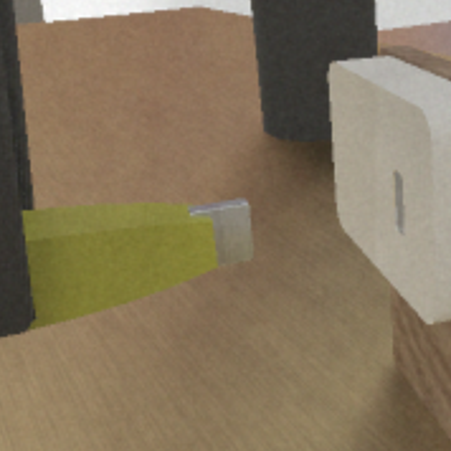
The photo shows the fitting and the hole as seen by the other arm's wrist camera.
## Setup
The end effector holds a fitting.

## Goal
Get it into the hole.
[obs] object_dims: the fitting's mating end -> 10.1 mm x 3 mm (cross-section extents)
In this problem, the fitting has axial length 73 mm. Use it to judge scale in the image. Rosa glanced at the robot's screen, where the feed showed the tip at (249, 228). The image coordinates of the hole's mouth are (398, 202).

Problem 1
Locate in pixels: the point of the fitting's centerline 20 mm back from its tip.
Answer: (122, 251)

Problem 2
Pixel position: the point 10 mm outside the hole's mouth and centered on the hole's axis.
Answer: (344, 212)

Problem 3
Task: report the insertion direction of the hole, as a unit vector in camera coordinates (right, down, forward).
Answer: [0.93, -0.14, 0.34]

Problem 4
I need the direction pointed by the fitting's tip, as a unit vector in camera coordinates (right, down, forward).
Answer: [0.93, -0.14, 0.34]

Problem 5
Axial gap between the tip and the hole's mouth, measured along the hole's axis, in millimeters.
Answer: 26 mm

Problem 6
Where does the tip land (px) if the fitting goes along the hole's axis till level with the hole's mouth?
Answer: (398, 202)

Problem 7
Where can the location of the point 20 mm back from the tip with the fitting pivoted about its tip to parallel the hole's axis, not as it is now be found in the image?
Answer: (122, 251)

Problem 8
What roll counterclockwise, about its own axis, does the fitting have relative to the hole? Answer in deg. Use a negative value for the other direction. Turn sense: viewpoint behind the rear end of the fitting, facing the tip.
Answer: 0

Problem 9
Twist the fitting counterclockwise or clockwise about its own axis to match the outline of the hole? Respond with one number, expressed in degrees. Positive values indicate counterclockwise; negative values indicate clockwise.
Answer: 0

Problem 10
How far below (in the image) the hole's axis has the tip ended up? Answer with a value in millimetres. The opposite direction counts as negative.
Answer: 0

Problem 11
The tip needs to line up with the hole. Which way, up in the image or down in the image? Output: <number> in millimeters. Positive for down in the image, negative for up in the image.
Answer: 0

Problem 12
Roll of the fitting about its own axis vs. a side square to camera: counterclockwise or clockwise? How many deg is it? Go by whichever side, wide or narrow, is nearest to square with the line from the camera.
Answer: 22° clockwise

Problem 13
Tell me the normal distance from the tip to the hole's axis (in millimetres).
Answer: 0
